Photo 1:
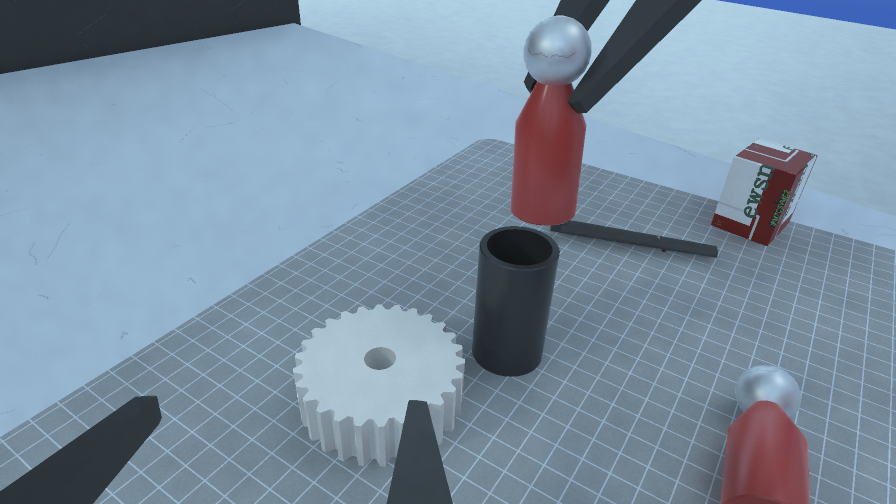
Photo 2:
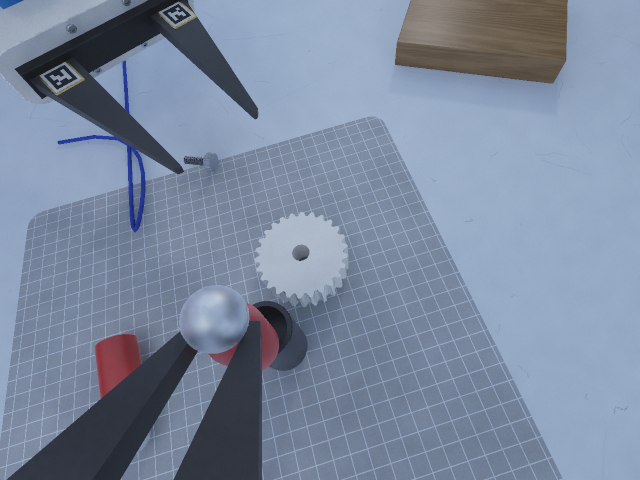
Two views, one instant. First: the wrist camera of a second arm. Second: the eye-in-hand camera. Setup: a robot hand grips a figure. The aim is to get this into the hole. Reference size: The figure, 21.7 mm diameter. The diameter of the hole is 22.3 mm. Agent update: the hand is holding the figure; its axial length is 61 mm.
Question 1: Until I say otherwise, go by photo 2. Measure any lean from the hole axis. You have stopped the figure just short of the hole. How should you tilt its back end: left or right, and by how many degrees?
Left, 4°
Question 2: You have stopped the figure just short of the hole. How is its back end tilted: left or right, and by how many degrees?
Right, 4°
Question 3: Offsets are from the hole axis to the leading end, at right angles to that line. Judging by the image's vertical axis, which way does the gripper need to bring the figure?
Up
